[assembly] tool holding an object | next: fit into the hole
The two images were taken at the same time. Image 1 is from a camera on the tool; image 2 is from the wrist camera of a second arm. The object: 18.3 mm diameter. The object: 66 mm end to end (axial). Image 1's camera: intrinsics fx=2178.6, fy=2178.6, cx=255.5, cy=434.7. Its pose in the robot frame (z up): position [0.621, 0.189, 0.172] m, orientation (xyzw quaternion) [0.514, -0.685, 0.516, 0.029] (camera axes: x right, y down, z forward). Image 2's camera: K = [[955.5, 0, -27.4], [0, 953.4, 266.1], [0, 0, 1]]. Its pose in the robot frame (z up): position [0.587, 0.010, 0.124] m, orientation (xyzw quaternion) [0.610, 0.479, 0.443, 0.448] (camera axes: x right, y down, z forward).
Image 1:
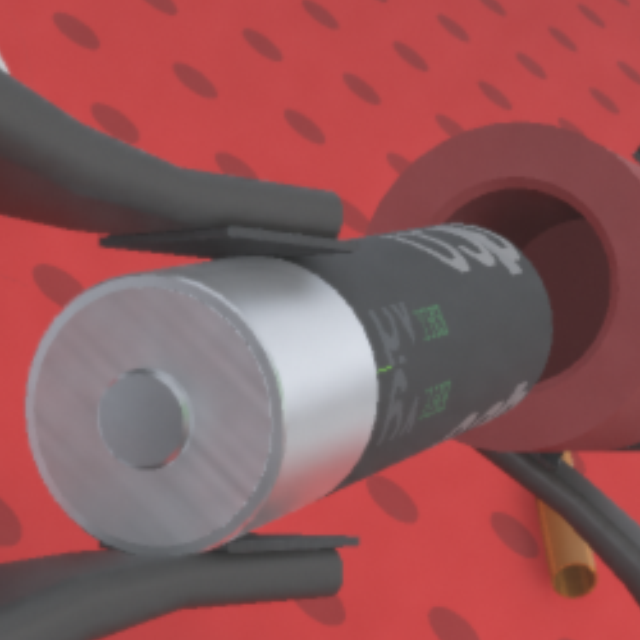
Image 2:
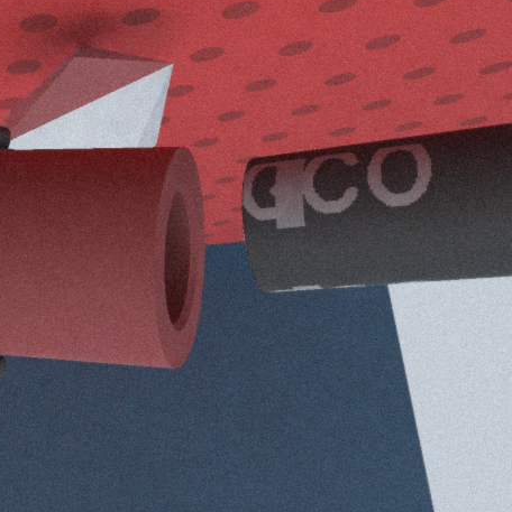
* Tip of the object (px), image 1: (454, 325)
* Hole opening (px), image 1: (510, 286)
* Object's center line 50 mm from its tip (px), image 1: (241, 389)
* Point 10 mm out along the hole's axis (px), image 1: (480, 278)
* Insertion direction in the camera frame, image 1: [0.38, 0.01, 0.93]
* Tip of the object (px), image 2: (258, 225)
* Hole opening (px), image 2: (182, 257)
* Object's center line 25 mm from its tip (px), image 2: (465, 204)
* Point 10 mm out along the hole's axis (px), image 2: (255, 260)
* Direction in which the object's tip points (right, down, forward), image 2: [-0.86, 0.08, 0.50]
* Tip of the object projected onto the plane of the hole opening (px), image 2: (182, 224)
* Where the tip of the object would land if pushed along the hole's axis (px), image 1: (486, 331)

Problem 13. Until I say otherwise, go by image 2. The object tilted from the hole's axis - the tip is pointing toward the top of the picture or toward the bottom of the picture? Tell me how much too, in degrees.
Down, 7°

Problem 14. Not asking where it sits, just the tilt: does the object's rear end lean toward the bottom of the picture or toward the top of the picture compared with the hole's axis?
Up

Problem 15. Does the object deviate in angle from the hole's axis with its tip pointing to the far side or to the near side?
Far side

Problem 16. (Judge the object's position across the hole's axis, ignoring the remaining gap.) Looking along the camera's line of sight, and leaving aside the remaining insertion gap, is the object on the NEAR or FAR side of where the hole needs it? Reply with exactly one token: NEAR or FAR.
NEAR
